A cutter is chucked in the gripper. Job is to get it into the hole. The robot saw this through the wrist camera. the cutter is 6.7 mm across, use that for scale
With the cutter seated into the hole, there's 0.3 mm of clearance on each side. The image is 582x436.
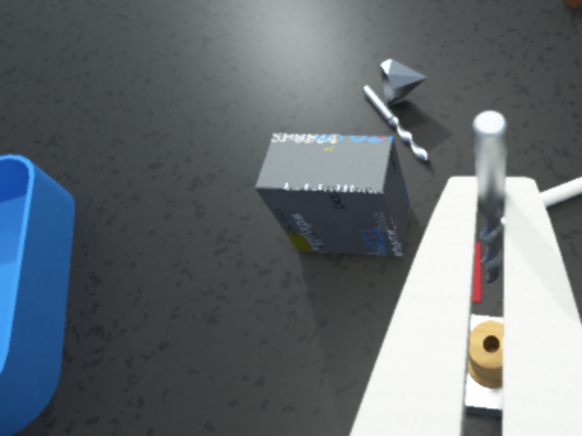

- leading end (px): (492, 274)
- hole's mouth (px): (491, 344)
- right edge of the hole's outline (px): (500, 344)
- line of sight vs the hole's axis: 15.9°
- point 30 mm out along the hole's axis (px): (490, 320)
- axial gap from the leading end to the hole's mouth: 74.6 mm
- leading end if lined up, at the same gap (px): (489, 274)
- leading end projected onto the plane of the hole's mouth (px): (493, 344)
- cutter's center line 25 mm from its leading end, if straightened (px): (491, 238)

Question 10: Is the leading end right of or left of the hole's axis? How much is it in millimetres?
1.0 mm right

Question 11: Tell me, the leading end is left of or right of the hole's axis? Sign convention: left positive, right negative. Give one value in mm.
-1.0

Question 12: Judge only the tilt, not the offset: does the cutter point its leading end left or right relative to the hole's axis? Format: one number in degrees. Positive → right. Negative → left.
0.0

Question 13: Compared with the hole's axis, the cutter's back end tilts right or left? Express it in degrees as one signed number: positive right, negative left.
0.0
